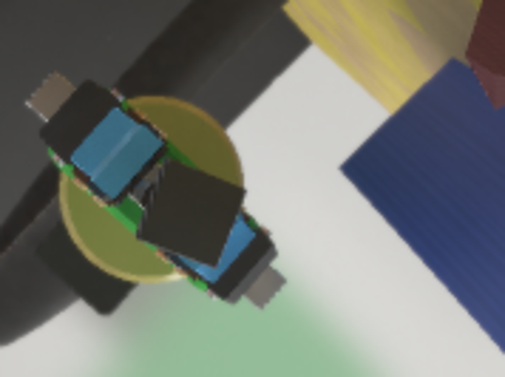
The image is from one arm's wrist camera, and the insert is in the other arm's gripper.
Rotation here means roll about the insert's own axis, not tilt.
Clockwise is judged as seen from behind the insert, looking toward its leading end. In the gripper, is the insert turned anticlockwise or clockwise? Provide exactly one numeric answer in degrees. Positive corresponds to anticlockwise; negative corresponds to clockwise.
-20
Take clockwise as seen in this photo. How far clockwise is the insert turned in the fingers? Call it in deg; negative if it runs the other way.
-20
